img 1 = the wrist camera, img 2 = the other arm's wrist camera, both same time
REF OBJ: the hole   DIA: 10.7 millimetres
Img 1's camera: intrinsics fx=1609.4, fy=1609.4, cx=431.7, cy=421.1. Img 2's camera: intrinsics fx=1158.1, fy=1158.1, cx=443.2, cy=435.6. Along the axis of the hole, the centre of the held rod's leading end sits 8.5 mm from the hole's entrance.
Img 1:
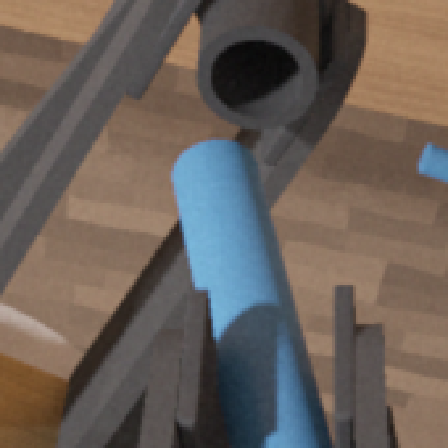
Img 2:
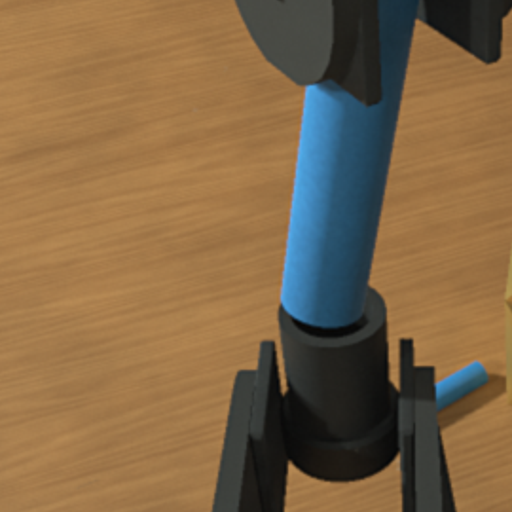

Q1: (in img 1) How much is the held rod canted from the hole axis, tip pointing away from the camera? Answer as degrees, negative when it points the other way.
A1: -1
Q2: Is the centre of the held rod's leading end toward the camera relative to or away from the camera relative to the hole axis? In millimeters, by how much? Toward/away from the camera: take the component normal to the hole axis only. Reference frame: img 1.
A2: Away, 7.8 mm
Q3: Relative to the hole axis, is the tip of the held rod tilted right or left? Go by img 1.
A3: Left
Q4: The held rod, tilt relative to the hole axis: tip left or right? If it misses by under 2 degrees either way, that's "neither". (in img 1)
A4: Left
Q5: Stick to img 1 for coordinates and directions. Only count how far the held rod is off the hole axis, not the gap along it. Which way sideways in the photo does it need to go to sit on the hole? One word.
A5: right
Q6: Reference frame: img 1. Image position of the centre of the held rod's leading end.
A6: (215, 174)
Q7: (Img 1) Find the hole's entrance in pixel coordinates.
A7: (256, 79)
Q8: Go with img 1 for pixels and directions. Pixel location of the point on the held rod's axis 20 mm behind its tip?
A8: (244, 291)
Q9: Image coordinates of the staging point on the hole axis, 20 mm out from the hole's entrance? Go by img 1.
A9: (249, 184)
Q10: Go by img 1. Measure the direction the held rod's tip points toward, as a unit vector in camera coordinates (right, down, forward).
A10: [-0.24, -0.72, 0.65]
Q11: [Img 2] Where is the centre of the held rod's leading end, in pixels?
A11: (322, 302)
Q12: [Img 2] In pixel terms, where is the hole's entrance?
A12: (332, 311)
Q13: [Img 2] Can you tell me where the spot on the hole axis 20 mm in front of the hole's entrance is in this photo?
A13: (320, 177)
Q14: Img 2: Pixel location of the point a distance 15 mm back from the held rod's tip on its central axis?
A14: (339, 190)
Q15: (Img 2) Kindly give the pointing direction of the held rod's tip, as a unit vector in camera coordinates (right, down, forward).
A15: [-0.19, 0.74, 0.64]
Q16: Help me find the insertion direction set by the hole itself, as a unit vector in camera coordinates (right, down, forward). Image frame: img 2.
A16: [0.00, 0.70, 0.71]
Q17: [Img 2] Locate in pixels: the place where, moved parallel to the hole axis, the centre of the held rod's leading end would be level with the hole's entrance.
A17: (328, 355)
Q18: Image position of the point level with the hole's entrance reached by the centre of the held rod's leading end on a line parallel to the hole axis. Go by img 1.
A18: (219, 131)
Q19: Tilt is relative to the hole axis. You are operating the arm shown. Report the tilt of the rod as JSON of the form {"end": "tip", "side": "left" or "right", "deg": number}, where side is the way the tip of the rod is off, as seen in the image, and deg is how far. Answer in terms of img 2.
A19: {"end": "tip", "side": "left", "deg": 12}
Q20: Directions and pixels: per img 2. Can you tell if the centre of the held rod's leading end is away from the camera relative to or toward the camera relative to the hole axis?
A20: Toward
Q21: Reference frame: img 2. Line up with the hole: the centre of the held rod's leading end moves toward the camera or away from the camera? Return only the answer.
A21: Away
